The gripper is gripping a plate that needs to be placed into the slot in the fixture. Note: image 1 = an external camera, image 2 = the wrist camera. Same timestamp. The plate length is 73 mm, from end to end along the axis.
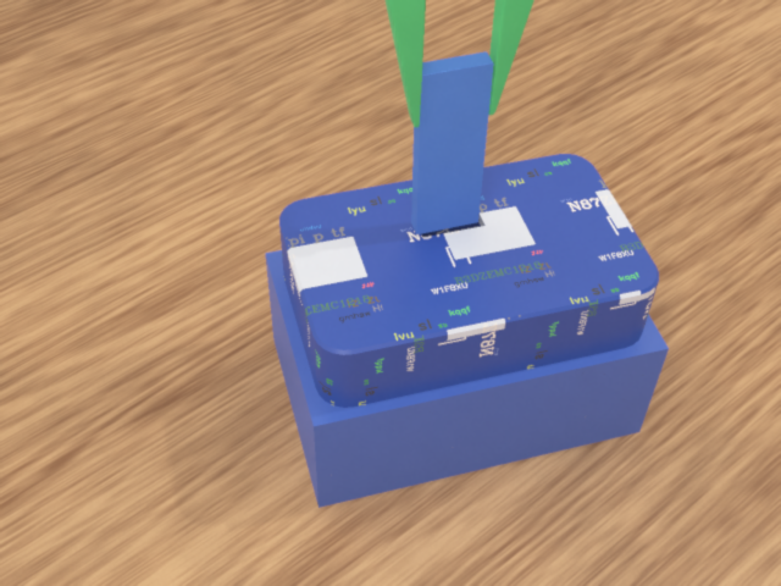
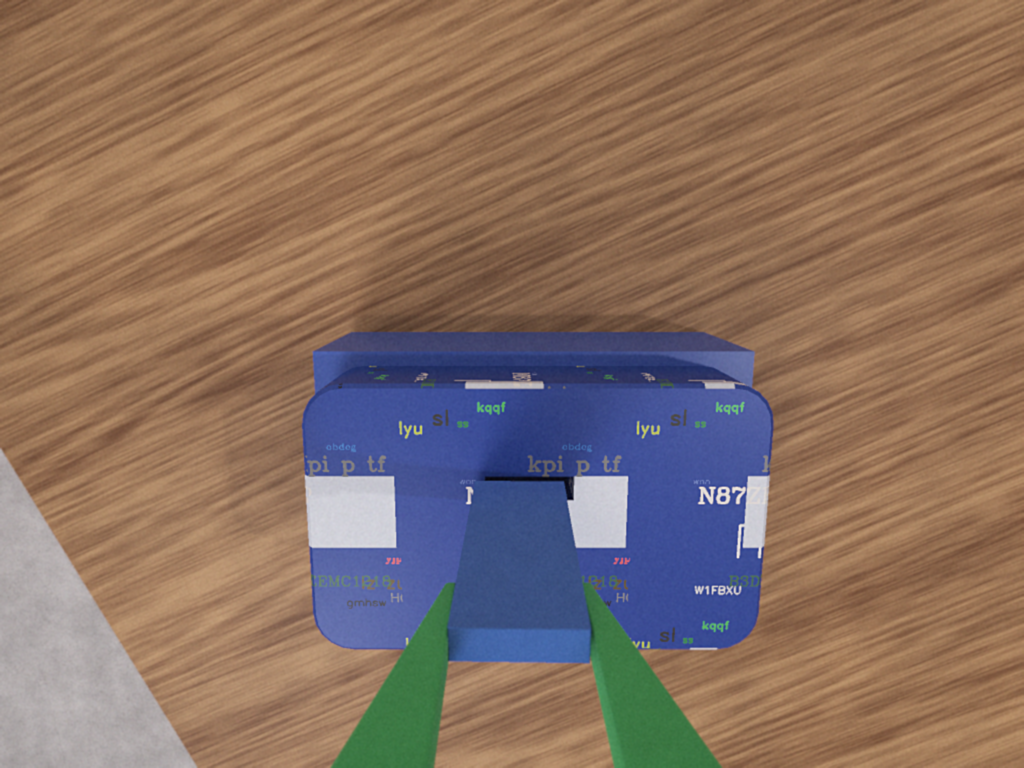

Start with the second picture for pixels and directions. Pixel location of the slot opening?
[529, 488]
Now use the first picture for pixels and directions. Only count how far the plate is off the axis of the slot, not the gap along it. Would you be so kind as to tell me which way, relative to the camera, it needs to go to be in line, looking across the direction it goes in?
Away from the camera
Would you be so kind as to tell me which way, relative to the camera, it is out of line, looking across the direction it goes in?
Toward the camera
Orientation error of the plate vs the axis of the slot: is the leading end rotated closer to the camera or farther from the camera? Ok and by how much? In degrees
Farther, 1°
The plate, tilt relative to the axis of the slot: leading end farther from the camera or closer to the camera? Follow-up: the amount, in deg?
Farther, 1°
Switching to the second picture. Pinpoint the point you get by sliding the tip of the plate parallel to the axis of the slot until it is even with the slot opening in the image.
[519, 489]
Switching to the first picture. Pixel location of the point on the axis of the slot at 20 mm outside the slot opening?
[455, 185]
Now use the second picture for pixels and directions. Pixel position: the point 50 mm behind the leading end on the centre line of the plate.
[519, 581]
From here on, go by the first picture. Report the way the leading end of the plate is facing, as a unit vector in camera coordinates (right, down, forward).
[0.00, 0.65, 0.76]
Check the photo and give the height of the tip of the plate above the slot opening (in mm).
2 mm
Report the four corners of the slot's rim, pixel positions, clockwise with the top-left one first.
[417, 224], [479, 213], [485, 225], [422, 237]
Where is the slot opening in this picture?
[451, 225]
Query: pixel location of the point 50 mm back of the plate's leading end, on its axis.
[451, 118]
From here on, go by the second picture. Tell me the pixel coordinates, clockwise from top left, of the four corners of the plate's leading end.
[474, 480], [563, 481], [563, 503], [475, 503]
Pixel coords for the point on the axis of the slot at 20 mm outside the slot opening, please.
[532, 515]
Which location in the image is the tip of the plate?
[519, 492]
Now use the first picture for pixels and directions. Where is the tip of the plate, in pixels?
[444, 222]
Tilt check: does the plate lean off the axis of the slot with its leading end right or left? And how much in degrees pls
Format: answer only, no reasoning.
Right, 1°
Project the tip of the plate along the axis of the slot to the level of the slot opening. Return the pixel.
[444, 227]
